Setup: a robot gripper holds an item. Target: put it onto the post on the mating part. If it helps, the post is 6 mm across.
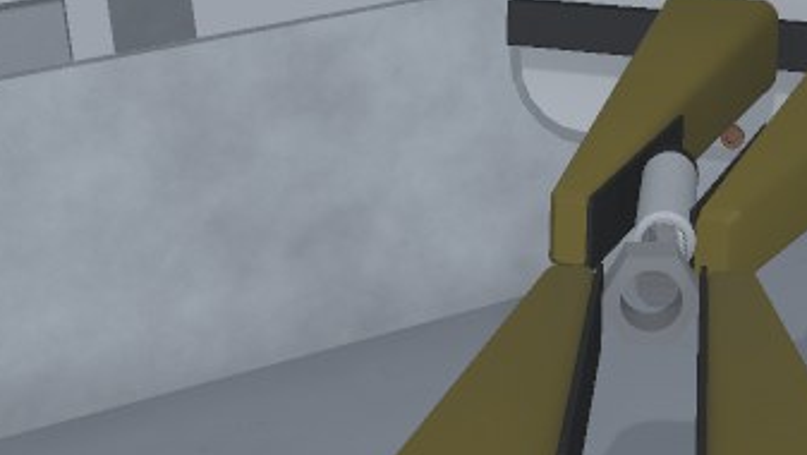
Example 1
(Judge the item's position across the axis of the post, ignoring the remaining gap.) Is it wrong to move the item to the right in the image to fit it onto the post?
No
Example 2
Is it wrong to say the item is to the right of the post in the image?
Yes
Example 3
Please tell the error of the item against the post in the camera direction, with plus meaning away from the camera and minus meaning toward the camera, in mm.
-1 mm
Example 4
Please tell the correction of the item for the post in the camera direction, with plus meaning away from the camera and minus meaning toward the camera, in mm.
+1 mm
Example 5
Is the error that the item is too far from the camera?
No
